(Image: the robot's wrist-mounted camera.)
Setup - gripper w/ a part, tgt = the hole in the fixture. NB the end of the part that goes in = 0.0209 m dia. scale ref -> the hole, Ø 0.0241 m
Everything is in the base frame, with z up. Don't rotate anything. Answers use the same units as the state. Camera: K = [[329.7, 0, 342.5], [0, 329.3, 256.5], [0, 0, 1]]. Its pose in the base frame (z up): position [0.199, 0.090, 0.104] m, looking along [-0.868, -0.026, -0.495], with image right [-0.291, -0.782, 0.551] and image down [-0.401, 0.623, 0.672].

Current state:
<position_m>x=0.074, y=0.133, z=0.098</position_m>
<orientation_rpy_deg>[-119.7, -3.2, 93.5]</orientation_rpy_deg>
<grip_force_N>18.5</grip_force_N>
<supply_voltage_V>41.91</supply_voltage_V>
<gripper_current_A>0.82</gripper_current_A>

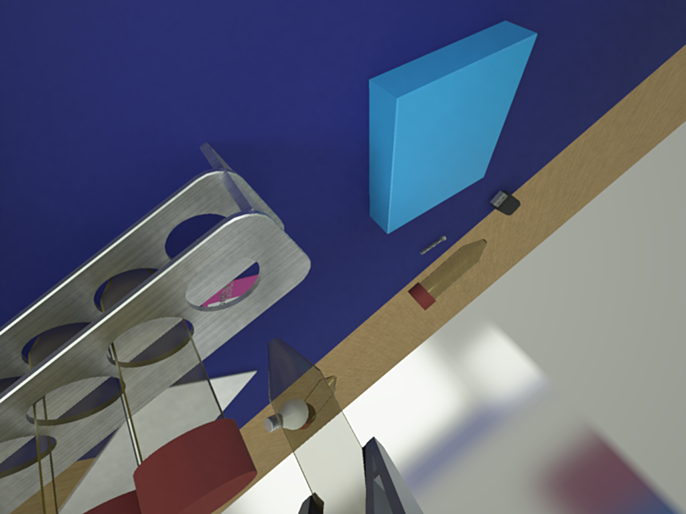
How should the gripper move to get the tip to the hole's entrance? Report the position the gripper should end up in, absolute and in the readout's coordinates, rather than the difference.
x=0.109, y=0.126, z=0.089
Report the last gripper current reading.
0.82 A
